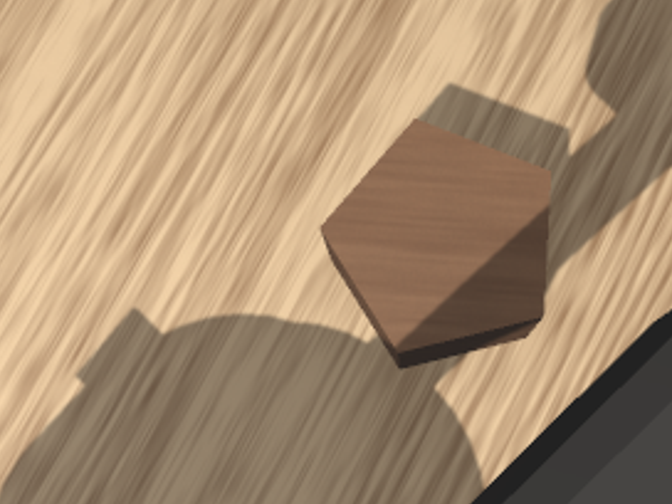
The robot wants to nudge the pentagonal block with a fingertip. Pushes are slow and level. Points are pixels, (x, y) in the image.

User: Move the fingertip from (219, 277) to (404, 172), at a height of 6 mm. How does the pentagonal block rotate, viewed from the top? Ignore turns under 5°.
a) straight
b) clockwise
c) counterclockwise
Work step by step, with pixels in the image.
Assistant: In the image, it goes mostly right.
The center of mass is at (442, 253). Projected to the push's height, it's at (441, 263).
The push's line passes above the center of mass.
Pushing right, above the center of mass, turns it clockwise.
Answer: b
